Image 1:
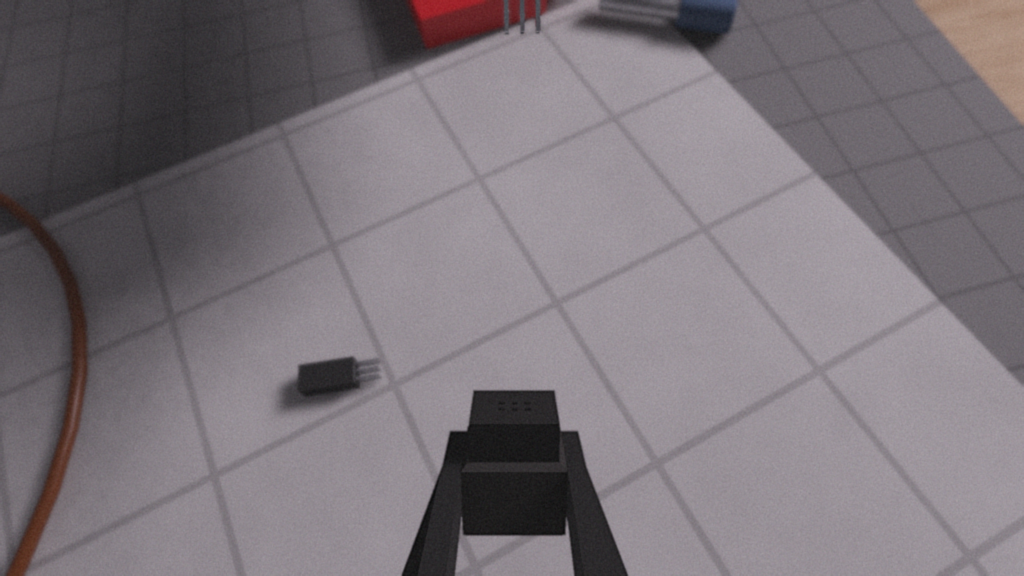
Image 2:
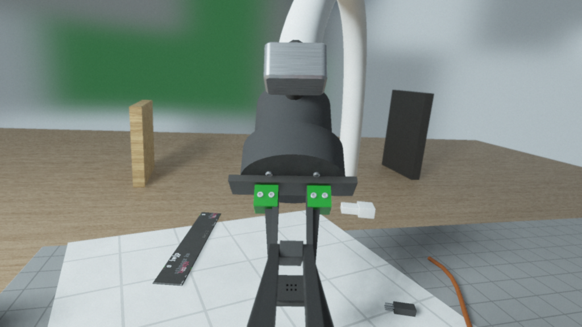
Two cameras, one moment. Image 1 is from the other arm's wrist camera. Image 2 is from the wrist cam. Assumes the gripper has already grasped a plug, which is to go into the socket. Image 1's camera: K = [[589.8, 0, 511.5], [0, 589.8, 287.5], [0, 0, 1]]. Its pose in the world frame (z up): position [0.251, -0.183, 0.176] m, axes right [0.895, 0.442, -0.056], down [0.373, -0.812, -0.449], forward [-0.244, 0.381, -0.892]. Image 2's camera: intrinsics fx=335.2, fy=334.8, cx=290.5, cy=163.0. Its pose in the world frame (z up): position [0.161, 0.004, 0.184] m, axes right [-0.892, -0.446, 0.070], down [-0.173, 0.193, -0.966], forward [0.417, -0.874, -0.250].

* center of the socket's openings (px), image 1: (514, 405)
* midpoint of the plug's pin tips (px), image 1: (522, 33)
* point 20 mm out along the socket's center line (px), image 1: (514, 308)
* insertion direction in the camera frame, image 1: [0.00, 0.96, 0.27]
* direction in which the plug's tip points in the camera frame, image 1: [0.02, 0.97, 0.25]
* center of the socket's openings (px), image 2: (291, 287)
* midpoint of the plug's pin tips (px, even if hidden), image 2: (289, 261)
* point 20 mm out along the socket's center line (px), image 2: (291, 282)
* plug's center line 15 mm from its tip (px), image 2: (290, 254)
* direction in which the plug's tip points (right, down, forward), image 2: [-0.03, 0.45, 0.89]
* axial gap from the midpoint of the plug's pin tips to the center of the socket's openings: 67.6 mm
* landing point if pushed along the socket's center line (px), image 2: (289, 285)
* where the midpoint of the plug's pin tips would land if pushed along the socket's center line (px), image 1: (520, 408)

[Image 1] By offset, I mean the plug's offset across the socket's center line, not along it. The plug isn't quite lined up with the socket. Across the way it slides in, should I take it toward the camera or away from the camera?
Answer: away

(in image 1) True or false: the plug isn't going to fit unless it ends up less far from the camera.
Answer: False

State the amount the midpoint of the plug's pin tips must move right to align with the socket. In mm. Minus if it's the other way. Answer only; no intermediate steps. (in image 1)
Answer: -1.3

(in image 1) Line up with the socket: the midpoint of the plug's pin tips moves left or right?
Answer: left

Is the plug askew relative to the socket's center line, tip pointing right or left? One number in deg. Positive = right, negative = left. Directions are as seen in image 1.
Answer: 1.3

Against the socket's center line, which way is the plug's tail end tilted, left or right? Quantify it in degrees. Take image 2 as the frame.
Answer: 1.3° right

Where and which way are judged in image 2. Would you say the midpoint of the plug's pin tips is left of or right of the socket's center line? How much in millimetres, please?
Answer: 1.3 mm left

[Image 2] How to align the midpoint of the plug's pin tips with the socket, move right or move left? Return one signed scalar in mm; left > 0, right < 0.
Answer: -1.3
